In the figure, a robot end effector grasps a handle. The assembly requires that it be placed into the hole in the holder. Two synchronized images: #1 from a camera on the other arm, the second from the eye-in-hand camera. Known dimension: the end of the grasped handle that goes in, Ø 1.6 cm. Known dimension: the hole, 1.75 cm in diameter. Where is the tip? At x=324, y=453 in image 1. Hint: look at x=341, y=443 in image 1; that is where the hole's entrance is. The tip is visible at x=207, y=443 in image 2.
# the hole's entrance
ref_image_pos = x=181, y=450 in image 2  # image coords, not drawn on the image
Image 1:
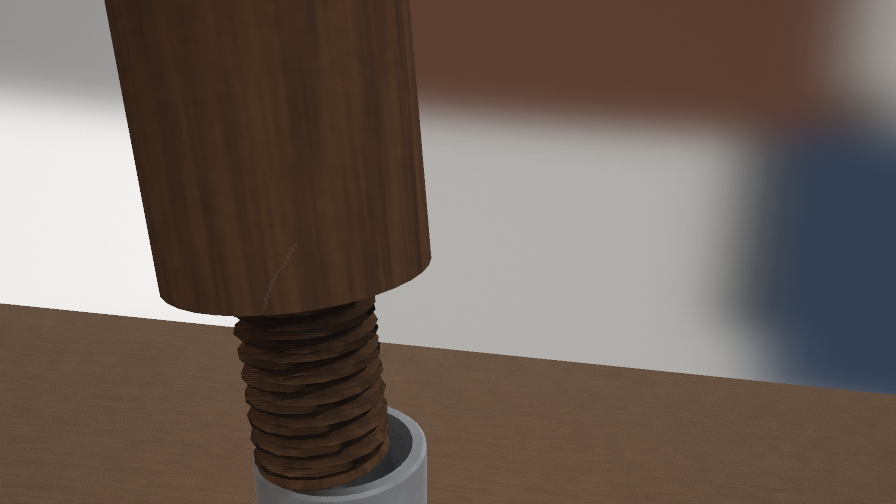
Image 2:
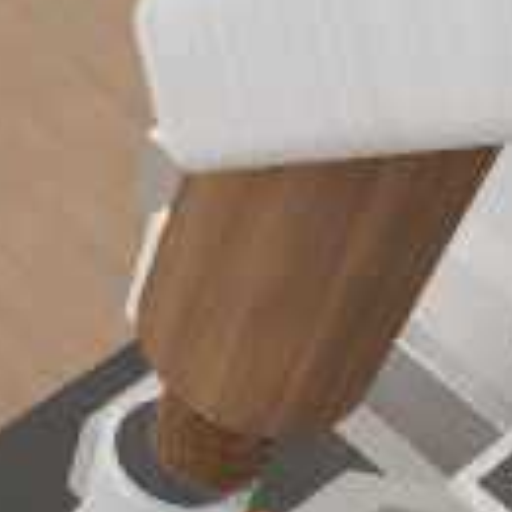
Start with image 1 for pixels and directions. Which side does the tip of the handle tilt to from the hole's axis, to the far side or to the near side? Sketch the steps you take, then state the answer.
Tip at x=324, y=453
30 mm back along its center line: x=291, y=203
If it were straight, that would be at x=309, y=205
The difference has a component of 3.2 px to the far side
At about 2.3 px/mm, that's 3.2 / 2.3 = 1.4 mm
Its rear end leans asin(1.4 / 30) = 3° that way, so its tip points to the near side
Answer: Near side
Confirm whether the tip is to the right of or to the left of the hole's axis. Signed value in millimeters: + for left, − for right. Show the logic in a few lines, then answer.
Tip at x=324, y=453, hole at x=341, y=443
Gap along the axis ≈ 0.7 mm
Pushed straight in, it lands at x=324, y=458
Its miss has a component of 17.0 px left
Scale that way ≈ 8.48 px/mm
Offset = 17.0 / 8.48 = 2.0 mm
Answer: 2.0
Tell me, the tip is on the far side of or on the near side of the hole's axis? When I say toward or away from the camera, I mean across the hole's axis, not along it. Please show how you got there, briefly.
Image 1: tip at x=324, y=453, hole at x=341, y=443
Image 2: tip at x=207, y=443, hole at x=181, y=450
Let g be the gap along the axis, d the offset away from image 1's camera, and s the offset to the right in image 1
s ≈ -2.0 mm
In image 1 it looks -0.9 mm out along the axis: 0.84 g + 0.55 d + 0.01 s = -0.9
In image 2 it looks 1.9 mm out along the axis: 0.64 g - 0.72 d + 0.26 s = 1.9
Solving: g = 0.7 mm, d = -2.7 mm
Answer: Near side
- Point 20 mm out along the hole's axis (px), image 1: x=333, y=290
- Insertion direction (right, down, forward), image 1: [0.00, 0.95, 0.31]
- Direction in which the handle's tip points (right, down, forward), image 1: [0.07, 0.96, 0.28]
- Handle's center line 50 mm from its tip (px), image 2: x=328, y=174
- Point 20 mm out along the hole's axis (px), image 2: x=217, y=346
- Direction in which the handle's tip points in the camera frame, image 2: [-0.22, 0.63, 0.74]
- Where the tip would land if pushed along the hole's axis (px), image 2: x=206, y=447
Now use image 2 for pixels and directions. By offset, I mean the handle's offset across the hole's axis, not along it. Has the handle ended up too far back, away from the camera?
Yes
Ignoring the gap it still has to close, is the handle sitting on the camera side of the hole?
No
